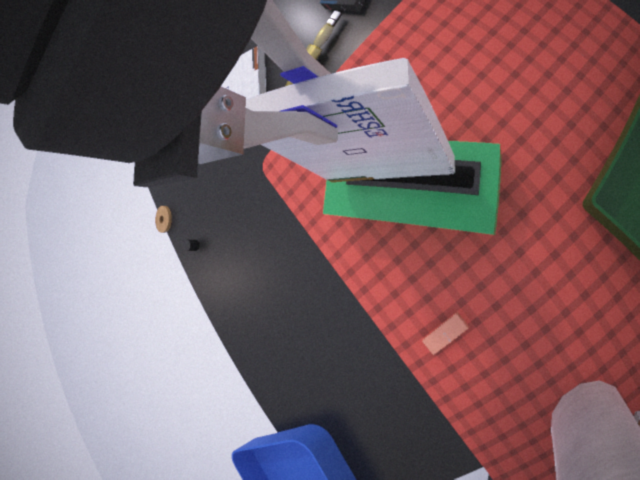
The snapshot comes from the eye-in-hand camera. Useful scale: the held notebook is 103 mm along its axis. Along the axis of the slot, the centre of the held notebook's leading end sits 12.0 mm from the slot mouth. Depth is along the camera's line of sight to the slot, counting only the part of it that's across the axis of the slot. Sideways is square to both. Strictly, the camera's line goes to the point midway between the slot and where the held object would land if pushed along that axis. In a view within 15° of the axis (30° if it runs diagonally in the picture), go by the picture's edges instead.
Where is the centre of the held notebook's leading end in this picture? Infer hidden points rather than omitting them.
(388, 168)
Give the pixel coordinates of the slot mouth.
(409, 172)
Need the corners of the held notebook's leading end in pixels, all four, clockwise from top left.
(331, 165), (454, 154), (454, 174), (330, 182)
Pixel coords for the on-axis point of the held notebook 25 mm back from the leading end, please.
(375, 155)
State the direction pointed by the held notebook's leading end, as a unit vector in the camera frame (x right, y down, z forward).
[0.51, 0.13, 0.85]
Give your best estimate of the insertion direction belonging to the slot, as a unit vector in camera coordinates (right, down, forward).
[0.53, 0.00, 0.85]
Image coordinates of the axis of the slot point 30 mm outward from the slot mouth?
(395, 164)
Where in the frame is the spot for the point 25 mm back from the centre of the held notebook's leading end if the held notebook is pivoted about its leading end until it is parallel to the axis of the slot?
(374, 161)
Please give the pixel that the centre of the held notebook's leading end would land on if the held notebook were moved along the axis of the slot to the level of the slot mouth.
(394, 171)
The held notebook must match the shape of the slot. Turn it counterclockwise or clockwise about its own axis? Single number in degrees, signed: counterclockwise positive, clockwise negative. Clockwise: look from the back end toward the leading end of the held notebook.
-7
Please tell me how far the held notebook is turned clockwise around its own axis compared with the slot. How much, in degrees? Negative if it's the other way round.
-7
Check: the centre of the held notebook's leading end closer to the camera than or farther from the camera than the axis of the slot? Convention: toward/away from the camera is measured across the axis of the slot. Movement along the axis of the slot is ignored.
Farther
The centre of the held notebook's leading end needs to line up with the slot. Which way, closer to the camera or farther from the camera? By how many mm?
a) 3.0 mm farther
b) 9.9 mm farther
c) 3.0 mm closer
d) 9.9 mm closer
d
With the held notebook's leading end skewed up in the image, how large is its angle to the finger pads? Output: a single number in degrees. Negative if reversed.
-7
